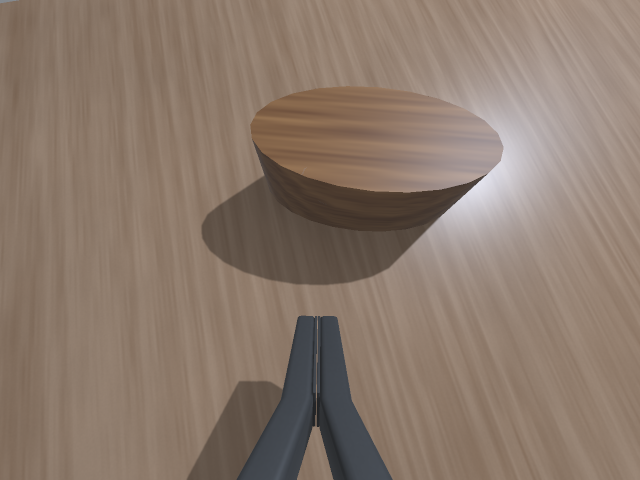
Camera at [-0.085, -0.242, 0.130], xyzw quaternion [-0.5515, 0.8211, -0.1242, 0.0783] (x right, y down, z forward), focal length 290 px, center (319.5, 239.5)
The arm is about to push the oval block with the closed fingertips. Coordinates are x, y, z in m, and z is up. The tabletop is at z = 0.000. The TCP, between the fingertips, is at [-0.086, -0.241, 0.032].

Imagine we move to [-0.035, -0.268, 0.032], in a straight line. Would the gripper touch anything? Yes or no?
Yes

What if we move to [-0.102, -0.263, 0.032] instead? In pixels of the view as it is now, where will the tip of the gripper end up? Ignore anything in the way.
[400, 355]

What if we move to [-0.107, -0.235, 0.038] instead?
[324, 412]

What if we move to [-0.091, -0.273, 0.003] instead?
[391, 311]

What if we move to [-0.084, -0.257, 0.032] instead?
[357, 307]
